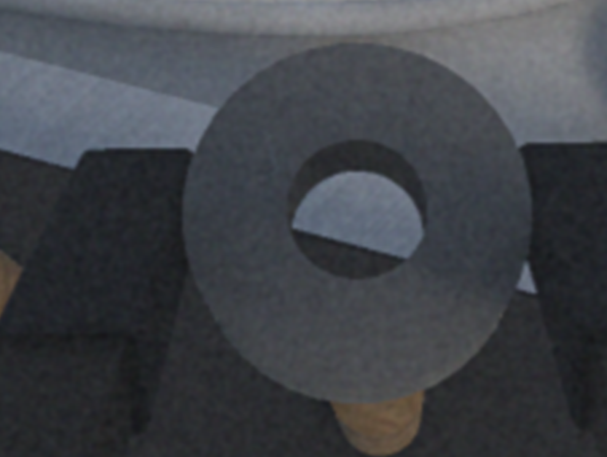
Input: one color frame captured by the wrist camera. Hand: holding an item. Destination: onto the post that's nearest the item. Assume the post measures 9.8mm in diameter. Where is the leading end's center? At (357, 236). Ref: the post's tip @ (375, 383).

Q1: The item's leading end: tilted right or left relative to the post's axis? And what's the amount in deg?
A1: 1.3° left

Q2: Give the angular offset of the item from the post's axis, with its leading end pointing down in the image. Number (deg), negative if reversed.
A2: 0.7

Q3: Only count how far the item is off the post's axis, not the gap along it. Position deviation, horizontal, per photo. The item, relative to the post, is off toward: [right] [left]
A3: Left

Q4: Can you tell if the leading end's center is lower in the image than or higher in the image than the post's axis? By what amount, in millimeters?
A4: 8 mm higher

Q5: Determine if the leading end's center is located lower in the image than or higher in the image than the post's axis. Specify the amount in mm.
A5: 8 mm higher
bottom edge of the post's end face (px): (375, 413)
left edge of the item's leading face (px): (195, 236)
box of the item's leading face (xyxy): [196, 81, 519, 402]
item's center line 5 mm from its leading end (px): (357, 222)
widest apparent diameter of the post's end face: 59 px
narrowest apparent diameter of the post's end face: 57 px
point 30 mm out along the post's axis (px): (369, 342)
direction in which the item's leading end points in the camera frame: [0.02, 0.38, 0.93]

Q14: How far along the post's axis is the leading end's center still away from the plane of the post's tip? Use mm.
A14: Hard to tell when looking along the axis: probably 25 to 43 mm. A side view would settle it.
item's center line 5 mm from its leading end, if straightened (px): (355, 223)
